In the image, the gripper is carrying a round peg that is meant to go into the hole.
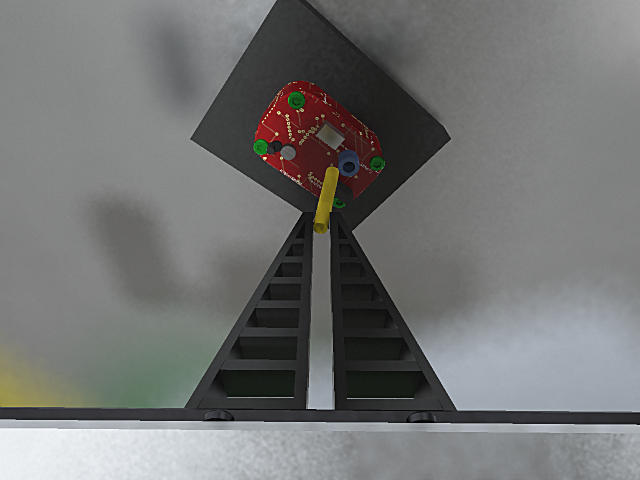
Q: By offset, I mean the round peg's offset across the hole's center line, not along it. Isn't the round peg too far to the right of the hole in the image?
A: No
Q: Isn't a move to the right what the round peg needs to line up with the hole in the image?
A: Yes
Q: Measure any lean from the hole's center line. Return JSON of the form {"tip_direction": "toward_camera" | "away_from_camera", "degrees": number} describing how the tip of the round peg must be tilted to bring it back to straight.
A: {"tip_direction": "away_from_camera", "degrees": 7.1}
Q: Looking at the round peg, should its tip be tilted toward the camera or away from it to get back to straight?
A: away
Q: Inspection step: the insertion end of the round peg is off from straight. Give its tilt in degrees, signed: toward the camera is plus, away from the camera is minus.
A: 7.1°
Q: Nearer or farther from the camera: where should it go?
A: farther
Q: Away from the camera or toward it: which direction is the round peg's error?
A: Toward the camera.
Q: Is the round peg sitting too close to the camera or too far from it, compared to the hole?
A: Too close
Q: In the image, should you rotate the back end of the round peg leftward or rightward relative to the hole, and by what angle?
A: Rightward, 9.3°
